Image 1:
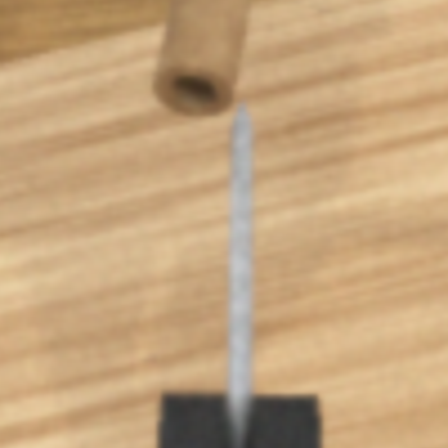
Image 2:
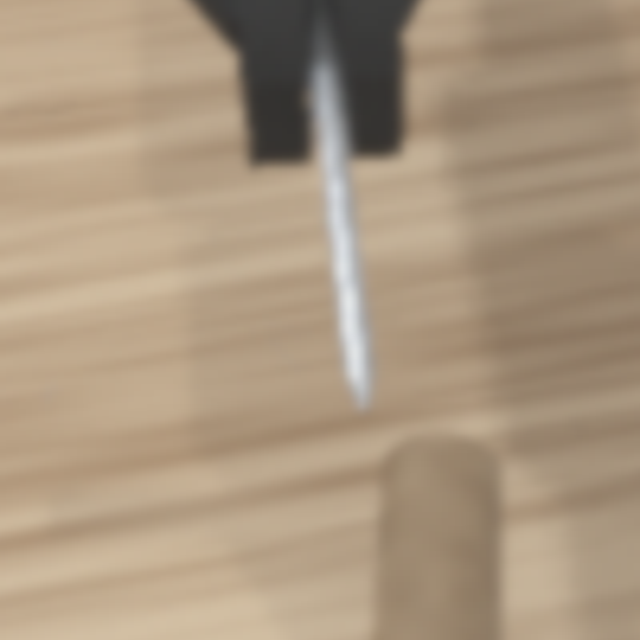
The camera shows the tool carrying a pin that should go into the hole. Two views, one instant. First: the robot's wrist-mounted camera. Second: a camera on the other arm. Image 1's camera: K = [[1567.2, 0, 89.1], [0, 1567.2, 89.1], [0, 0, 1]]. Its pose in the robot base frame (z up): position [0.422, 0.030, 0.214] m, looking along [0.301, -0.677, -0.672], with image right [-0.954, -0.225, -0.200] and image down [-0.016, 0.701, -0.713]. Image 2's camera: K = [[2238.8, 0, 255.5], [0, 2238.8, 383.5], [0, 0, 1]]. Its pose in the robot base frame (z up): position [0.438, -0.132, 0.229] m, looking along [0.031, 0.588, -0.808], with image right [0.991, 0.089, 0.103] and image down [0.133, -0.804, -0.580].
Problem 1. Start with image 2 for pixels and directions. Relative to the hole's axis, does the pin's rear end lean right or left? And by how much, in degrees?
left, 8 degrees
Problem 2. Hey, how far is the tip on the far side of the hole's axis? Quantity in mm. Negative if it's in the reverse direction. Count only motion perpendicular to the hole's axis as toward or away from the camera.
-2.3
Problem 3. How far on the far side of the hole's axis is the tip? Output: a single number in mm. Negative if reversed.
-2.3
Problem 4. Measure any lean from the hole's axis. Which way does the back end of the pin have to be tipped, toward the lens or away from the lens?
Away from the lens
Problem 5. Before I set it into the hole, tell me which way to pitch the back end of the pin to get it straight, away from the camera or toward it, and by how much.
Away from the camera by 3°
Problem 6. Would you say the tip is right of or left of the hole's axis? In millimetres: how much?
left, 4.5 mm
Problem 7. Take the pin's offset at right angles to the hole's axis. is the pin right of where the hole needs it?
no
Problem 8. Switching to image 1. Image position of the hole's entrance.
[192, 92]
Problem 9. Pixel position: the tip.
[242, 102]
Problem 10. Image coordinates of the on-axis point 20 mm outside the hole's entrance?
[150, 297]
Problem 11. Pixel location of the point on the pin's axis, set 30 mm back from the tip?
[239, 432]
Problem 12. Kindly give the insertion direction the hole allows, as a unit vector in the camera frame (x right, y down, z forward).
[0.20, -0.77, 0.60]
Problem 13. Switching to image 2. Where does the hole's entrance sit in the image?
[441, 472]
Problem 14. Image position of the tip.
[364, 411]
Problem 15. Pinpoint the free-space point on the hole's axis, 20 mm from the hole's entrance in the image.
[448, 228]
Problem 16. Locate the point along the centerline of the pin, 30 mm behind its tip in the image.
[321, 51]
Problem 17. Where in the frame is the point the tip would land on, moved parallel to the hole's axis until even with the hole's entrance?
[362, 442]
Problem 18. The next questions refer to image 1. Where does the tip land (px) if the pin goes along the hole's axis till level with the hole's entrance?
[246, 80]
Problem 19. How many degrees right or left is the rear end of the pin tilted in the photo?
7° right.
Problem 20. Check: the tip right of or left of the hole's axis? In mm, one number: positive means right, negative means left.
+4.1
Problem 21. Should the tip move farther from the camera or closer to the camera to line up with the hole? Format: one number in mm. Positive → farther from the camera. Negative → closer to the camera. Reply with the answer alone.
+2.9
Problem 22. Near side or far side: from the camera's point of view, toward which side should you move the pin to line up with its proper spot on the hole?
Far side
